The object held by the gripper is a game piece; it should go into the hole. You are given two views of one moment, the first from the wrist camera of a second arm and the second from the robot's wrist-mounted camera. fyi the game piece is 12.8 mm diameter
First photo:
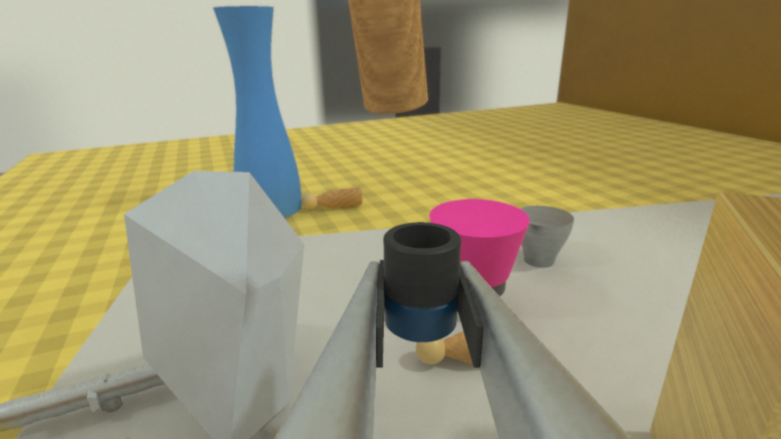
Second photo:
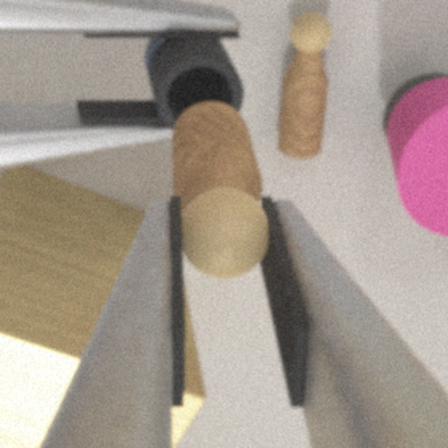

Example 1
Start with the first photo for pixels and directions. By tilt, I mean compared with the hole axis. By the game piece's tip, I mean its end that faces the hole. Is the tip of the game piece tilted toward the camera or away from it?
away
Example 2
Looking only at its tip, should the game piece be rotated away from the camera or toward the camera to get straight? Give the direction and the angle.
Toward the camera, 8°
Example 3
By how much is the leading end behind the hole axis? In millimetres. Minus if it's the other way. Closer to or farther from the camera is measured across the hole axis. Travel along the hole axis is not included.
-3.6
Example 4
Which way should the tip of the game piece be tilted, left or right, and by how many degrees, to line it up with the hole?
Left, 6 degrees
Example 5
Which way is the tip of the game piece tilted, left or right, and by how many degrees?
Right, 6 degrees
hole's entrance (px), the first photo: [422, 236]
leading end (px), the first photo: [396, 105]
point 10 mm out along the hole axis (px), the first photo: [422, 195]
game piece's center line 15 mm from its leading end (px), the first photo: [386, 24]
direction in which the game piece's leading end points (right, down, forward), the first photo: [0.12, 0.87, 0.48]
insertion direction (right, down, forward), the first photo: [0.01, 0.93, 0.37]
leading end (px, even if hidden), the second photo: [210, 137]
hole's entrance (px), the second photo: [200, 97]
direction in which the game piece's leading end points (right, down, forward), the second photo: [-0.01, -0.31, 0.95]
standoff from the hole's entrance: 30.3 mm
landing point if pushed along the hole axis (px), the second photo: [185, 70]
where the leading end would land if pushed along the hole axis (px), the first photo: [397, 242]
